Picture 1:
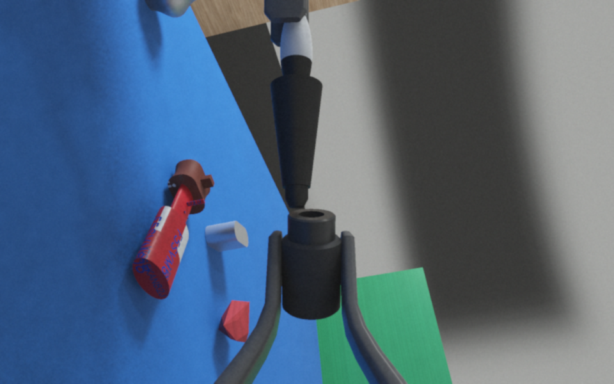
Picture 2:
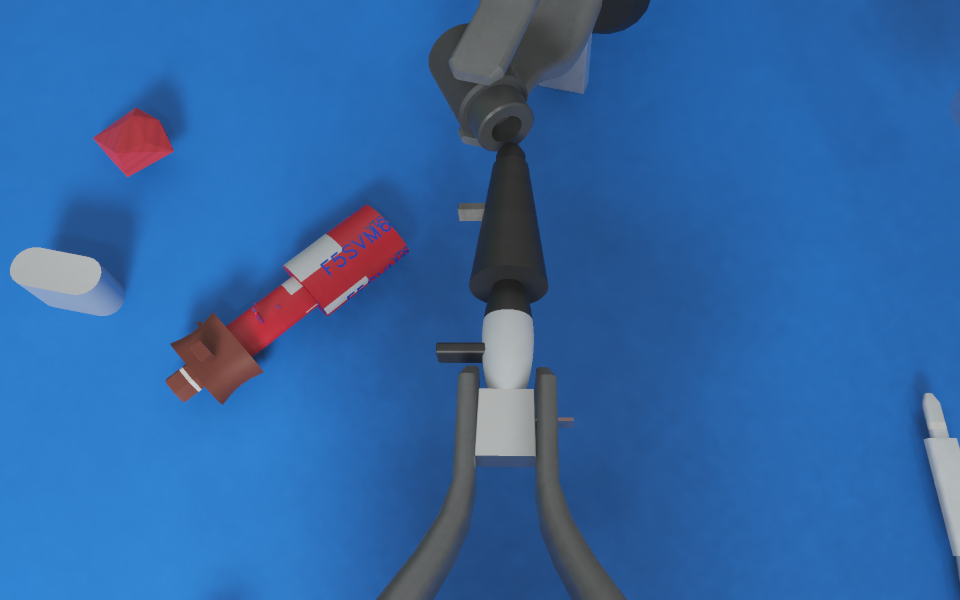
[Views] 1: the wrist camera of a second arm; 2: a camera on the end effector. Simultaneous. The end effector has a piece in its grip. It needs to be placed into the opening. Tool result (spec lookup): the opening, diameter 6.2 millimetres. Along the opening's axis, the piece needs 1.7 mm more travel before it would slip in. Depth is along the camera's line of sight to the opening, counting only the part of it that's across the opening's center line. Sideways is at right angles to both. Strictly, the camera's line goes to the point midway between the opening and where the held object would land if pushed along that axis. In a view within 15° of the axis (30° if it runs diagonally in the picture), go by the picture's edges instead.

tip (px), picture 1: (296, 207)
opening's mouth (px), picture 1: (311, 214)
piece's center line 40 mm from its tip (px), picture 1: (296, 54)
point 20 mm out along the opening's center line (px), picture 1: (311, 130)
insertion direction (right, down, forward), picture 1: [0.00, 0.98, 0.20]
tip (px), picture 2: (510, 148)
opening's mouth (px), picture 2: (506, 129)
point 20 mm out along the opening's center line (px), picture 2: (552, 204)
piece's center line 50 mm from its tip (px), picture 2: (506, 391)
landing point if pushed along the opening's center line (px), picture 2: (507, 142)
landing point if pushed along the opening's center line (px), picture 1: (296, 214)

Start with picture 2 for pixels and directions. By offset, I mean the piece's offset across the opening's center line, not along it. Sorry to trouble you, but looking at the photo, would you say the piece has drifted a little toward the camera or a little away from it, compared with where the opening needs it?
away

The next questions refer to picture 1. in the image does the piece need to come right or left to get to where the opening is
right

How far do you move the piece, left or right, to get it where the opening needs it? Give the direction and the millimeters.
3.6 mm right

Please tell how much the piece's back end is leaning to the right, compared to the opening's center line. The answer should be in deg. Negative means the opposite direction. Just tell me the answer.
0
